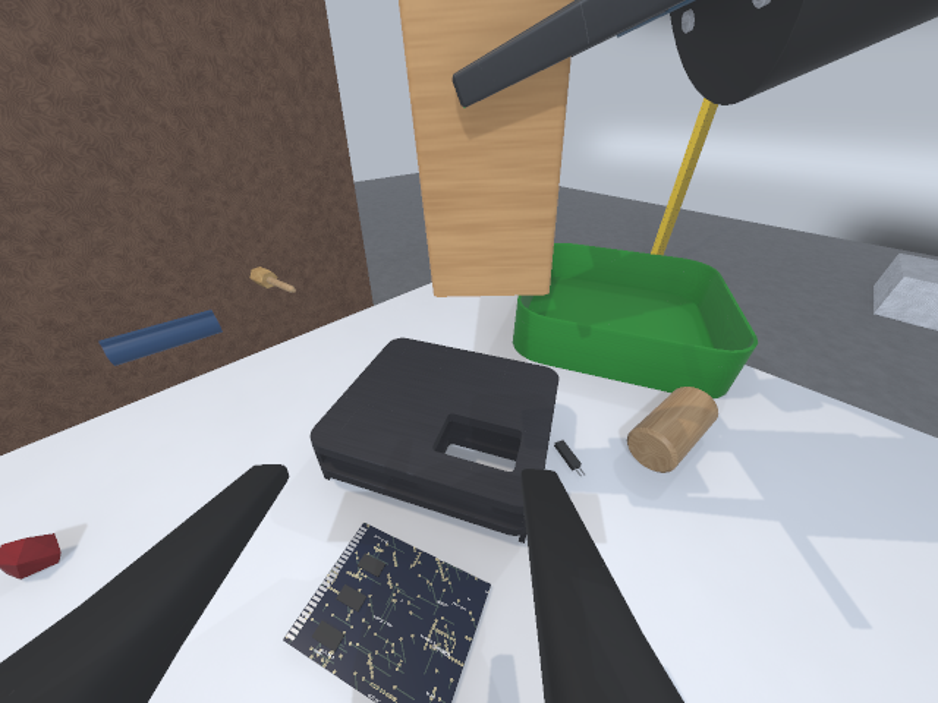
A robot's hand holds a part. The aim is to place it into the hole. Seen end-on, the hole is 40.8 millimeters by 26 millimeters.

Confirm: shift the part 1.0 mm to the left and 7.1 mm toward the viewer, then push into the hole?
No. Swing the part's upper end 4° to the right, pivoting on its tip. Twist it 15° clockwise, as seen from its upper end. Then make that move, and slide it straight in.
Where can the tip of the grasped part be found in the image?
[490, 280]
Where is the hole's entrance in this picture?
[478, 440]
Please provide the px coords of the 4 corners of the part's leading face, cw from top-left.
[441, 268], [541, 265], [550, 294], [432, 297]
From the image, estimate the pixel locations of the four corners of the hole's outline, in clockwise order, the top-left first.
[449, 412], [523, 431], [513, 472], [430, 449]
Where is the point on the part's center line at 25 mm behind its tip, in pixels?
[489, 210]
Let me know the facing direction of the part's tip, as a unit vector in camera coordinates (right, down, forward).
[0.05, 0.81, 0.58]
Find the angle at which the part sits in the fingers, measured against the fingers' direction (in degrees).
70°
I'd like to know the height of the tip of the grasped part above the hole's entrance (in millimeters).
83.5 mm
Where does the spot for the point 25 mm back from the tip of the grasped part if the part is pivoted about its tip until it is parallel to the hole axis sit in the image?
[495, 210]
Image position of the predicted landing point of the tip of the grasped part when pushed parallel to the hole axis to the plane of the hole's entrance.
[481, 429]
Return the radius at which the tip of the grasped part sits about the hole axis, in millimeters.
7.2 mm
